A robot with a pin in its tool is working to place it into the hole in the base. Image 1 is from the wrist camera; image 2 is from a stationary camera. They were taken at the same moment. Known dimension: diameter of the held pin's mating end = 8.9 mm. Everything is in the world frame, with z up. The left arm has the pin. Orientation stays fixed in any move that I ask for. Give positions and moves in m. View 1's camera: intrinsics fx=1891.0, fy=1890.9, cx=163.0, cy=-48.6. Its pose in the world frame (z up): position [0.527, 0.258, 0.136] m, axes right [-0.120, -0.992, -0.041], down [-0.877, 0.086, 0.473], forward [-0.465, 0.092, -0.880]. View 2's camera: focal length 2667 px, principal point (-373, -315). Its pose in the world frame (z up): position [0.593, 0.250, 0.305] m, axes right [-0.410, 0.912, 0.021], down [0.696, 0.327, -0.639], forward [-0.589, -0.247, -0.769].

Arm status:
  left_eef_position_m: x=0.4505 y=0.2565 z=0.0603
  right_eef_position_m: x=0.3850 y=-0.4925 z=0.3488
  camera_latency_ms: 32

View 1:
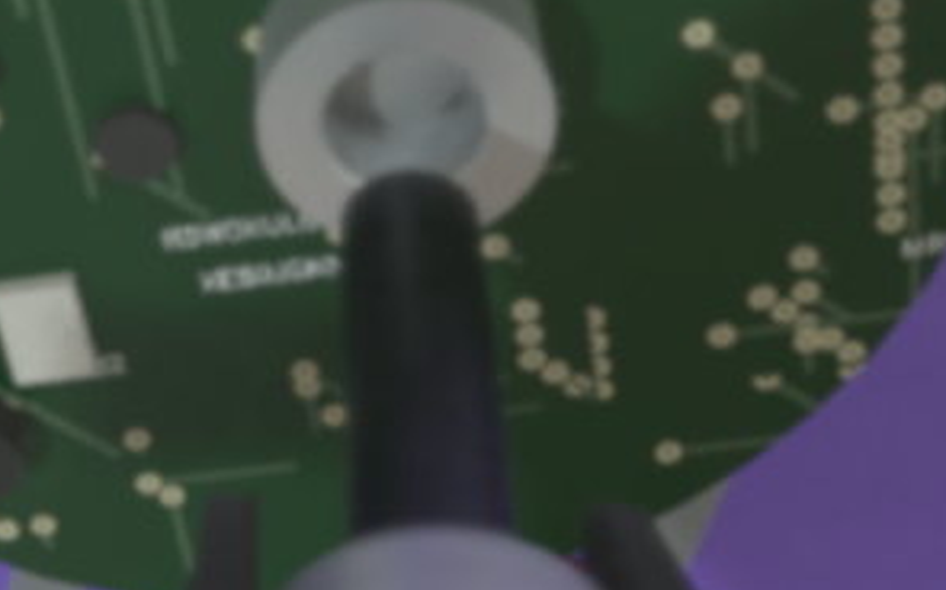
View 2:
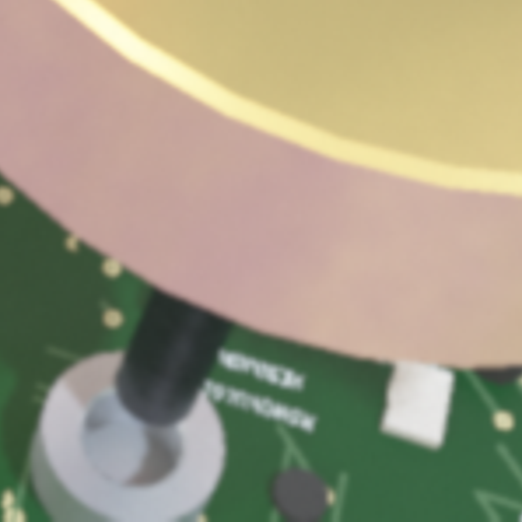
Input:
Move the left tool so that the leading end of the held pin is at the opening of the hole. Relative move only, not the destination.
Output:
x=0.0024 y=-0.0004 z=-0.0076
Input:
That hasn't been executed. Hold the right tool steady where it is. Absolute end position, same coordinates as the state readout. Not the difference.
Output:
x=0.3850 y=-0.4925 z=0.3488
